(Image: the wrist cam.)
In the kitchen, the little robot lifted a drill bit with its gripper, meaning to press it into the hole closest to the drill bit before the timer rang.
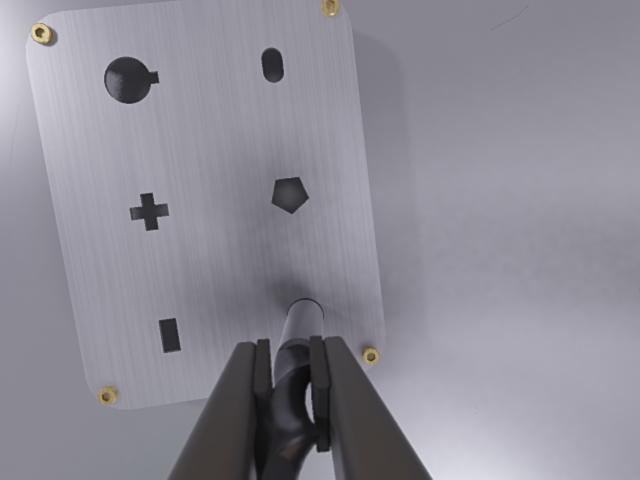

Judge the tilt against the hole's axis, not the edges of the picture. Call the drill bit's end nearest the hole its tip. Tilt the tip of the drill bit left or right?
Left
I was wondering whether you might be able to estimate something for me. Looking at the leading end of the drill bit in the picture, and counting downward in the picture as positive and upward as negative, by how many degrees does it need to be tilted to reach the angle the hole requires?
+2°
